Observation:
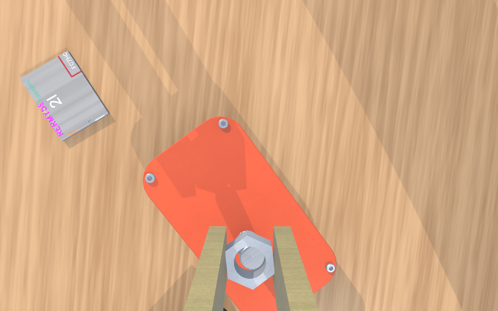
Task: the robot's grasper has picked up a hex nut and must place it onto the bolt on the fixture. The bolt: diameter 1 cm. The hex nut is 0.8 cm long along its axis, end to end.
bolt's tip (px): (252,257)
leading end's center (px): (249,255)
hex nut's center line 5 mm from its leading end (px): (249,259)
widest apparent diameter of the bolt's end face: 25 px
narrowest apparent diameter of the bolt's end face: 24 px
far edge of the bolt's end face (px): (256,268)
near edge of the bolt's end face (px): (248,246)
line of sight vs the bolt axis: 22°
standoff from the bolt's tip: 6.1 mm
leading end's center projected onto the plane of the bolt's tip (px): (247,249)

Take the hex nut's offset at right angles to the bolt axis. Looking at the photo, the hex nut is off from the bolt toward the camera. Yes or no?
Yes

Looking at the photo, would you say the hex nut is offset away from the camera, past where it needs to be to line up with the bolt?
No

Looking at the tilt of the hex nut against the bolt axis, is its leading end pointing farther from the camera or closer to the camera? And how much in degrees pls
farther, 6°

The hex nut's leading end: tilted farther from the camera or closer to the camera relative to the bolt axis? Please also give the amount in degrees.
farther, 6°

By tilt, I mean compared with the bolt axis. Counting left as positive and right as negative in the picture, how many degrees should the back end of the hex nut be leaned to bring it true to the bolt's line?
-5°

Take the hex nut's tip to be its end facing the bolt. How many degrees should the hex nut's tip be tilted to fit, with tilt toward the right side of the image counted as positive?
-5°
